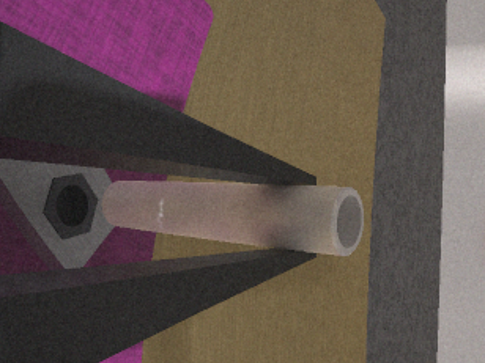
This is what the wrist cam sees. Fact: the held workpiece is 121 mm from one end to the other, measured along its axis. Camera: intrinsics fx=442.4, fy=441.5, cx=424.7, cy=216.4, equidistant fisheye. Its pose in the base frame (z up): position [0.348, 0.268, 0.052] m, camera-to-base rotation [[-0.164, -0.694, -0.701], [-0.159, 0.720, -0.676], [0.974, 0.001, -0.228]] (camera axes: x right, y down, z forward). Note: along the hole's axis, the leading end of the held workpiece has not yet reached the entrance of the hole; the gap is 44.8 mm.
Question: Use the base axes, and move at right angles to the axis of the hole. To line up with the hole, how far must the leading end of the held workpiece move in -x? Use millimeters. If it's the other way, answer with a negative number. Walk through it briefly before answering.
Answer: Move down in the image ≈ 0.4 mm, along [-0.73, 0.69, 0.00]
Move away from the camera ≈ 0.0 mm, along [-0.69, -0.73, 0.00]
x: 0.4 × -0.73 + 0.0 × -0.69 = -0.3 mm
Answer: +0.3
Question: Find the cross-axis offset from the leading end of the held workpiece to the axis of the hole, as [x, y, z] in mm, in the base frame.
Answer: [-0.3, 0.2, 0.0]
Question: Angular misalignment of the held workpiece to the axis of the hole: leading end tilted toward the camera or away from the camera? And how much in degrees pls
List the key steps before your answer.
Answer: Leading end at (120, 203)
50 mm back along its center line: (188, 209)
If it were straight, that would be at (195, 201)
The difference has a component of 6.7 px toward the camera
At about 1.72 px/mm, that's 6.7 / 1.72 = 3.9 mm
Its rear end leans asin(3.9 / 50) = 4° that way, so its leading end points away from the camera
Answer: away, 4°
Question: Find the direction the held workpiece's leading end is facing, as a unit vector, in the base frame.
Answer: [-0.01, -0.10, -1.00]
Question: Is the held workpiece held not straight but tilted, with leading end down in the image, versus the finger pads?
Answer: no
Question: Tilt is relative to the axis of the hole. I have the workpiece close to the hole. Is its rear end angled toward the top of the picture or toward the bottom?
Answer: Bottom
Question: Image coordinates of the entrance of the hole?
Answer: (72, 205)
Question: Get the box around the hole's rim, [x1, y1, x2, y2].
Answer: [56, 184, 88, 226]
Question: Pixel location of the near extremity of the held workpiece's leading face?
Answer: (101, 203)
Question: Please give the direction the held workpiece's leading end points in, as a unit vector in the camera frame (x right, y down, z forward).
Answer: [-0.95, -0.06, 0.30]
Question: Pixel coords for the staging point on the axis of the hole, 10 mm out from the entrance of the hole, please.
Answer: (81, 205)
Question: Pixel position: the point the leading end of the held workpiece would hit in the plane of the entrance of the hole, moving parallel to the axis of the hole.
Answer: (72, 205)
